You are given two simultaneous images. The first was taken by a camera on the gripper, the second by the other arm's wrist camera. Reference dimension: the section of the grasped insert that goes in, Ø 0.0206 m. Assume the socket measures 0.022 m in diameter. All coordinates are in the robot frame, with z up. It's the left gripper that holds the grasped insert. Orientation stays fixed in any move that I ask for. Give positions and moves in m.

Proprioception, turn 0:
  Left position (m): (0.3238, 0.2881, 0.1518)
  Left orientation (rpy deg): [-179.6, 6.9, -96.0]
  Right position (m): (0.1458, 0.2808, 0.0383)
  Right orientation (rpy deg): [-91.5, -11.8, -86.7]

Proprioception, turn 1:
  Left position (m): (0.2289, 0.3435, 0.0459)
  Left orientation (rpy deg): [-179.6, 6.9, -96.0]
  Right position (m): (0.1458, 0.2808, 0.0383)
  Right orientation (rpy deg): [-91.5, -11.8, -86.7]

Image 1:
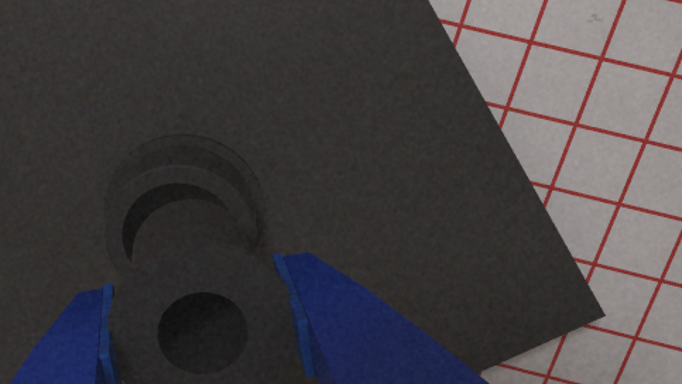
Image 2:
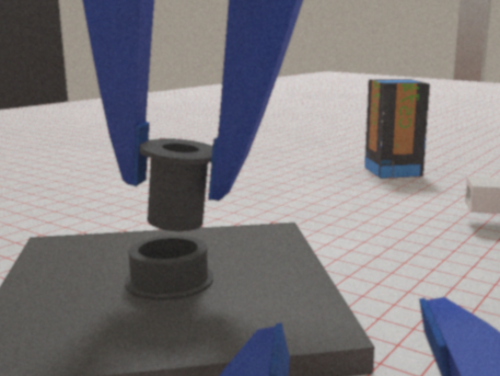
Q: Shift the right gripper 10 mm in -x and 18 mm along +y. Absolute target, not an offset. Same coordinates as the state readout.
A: (0.1358, 0.2988, 0.0383)
